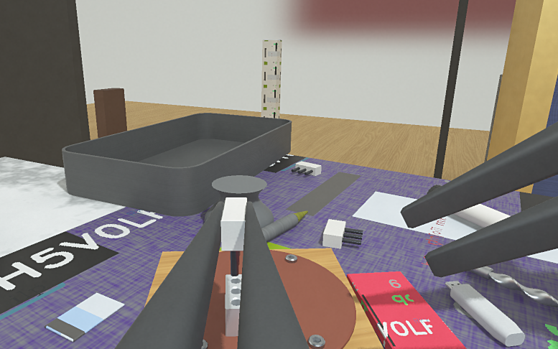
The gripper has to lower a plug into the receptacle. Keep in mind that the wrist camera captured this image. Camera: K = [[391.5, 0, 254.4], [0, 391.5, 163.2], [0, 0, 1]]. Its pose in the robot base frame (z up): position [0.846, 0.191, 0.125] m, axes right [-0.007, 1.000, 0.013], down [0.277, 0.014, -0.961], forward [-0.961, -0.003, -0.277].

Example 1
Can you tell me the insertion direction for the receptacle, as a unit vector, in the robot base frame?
[0.00, 0.00, -1.00]

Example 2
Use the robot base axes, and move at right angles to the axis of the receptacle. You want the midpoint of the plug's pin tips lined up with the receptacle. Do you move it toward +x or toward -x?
-x

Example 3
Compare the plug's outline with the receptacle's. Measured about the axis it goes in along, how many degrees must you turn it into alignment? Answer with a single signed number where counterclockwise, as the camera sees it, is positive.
+4 degrees

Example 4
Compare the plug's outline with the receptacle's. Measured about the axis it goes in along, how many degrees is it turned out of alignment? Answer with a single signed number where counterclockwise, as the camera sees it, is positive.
-4 degrees

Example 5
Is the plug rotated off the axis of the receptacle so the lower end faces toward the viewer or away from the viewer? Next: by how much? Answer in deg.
toward, 2 deg

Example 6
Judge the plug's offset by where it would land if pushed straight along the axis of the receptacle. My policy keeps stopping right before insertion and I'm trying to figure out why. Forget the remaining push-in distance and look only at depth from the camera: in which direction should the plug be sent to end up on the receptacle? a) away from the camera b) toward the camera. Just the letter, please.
a

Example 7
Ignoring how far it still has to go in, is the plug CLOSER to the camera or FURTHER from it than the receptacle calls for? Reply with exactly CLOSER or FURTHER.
CLOSER

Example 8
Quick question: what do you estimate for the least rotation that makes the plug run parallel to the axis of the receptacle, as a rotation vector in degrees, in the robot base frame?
[-1, 2, 0]

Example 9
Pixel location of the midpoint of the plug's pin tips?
[235, 264]

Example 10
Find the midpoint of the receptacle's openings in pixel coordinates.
[236, 290]

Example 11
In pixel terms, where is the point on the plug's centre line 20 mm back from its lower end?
[235, 219]

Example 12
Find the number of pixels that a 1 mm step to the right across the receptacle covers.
2.3

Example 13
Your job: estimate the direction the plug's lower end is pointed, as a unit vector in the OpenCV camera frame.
[0.00, 0.97, 0.25]

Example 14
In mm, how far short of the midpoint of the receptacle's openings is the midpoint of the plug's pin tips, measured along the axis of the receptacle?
16 mm

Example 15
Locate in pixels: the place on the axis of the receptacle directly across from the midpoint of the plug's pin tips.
[236, 257]

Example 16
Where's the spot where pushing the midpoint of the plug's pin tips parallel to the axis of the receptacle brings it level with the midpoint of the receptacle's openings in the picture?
[235, 298]

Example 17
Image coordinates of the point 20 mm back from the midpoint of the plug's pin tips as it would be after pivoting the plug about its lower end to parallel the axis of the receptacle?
[235, 219]
